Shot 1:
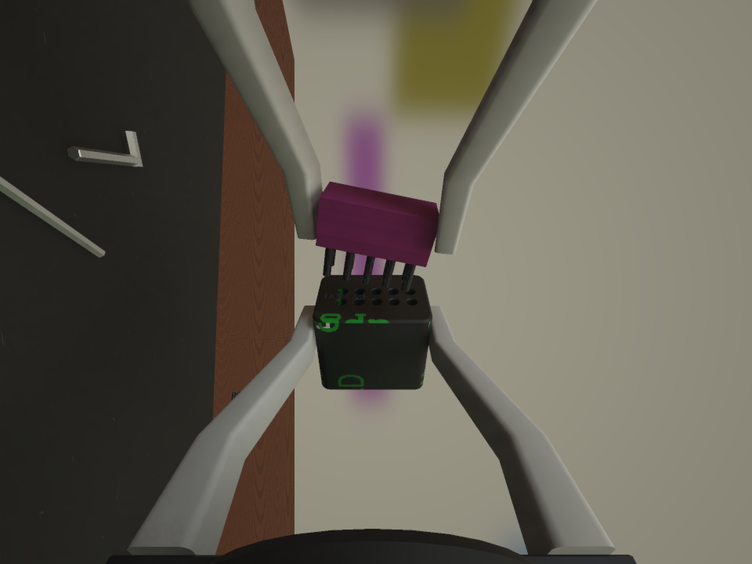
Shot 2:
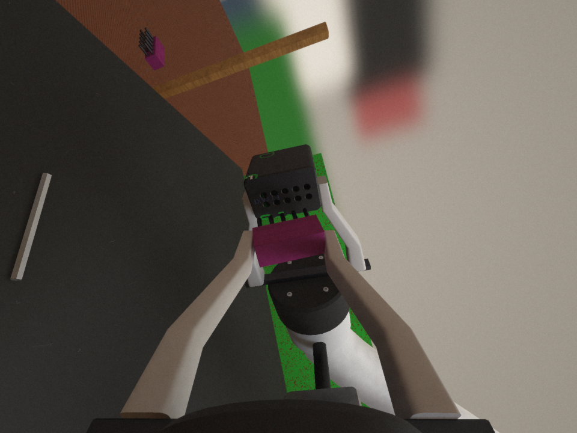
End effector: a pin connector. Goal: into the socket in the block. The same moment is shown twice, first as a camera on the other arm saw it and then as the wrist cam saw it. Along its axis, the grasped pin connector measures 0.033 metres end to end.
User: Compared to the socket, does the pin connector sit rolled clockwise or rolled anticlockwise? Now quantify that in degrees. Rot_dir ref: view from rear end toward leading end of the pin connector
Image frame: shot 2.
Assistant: clockwise, 5 deg
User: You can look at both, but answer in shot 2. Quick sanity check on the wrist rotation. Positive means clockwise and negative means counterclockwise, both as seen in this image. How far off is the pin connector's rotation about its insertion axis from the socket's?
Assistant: 5°
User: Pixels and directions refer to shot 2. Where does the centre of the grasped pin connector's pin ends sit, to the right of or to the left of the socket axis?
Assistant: left
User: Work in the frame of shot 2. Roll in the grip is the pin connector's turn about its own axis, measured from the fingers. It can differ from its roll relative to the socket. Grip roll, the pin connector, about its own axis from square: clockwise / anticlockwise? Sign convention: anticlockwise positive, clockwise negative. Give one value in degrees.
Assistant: 8
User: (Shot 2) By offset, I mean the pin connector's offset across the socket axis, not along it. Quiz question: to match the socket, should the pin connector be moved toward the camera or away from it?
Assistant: Toward it
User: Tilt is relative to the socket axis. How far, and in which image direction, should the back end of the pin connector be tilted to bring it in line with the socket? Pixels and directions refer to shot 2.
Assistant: 10° to the left
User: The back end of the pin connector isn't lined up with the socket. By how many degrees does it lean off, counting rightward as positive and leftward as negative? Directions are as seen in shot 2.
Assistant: +10°
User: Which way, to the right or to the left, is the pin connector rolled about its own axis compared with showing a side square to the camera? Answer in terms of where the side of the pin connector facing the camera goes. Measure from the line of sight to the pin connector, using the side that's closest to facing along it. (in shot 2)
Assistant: right
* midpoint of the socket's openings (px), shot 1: x=376, y=296
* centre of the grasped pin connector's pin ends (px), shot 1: x=367, y=276
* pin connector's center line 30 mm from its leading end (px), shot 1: x=380, y=208
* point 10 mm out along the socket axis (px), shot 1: x=376, y=278
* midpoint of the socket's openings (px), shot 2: x=286, y=196
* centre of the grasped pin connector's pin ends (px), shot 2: x=282, y=219
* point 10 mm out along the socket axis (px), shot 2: x=285, y=203
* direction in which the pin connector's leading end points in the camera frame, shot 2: [-0.16, -0.55, 0.82]
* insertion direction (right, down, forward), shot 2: [0.00, -0.58, 0.82]
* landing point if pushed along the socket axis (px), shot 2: x=283, y=206
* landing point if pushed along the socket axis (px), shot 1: x=367, y=308
